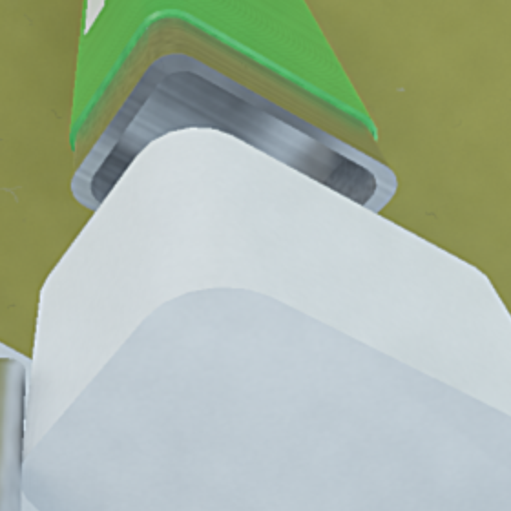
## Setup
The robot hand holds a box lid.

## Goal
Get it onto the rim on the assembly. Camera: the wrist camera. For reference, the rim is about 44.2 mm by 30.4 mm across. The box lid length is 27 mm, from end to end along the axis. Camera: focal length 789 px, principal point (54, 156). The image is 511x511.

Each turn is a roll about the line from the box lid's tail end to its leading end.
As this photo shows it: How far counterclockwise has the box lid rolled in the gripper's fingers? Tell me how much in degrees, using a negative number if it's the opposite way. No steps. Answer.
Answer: -29
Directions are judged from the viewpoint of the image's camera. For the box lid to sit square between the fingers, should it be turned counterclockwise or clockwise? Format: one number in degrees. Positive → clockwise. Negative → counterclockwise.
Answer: -29
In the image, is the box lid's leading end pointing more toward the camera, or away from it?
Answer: away
